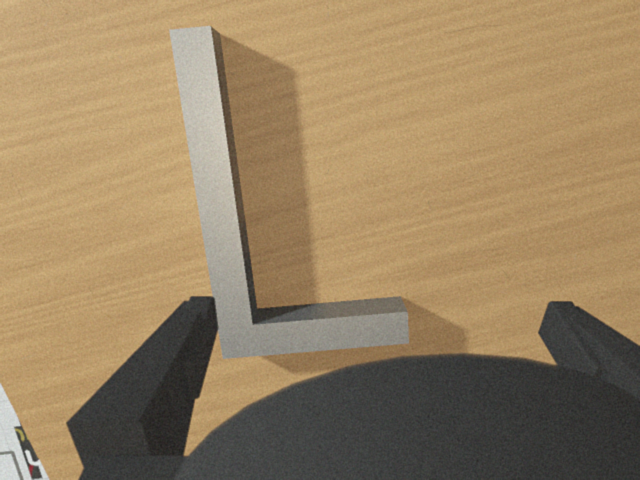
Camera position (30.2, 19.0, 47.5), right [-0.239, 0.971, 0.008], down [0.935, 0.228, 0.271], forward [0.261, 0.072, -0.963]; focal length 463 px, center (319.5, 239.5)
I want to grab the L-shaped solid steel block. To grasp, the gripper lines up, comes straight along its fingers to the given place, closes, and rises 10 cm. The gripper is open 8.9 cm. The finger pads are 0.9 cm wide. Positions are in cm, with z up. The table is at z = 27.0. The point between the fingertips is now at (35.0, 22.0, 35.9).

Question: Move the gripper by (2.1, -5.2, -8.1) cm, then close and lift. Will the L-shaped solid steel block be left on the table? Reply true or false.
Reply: false

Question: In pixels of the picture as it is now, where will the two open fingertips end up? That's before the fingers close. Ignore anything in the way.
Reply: (130, 252) and (330, 254)
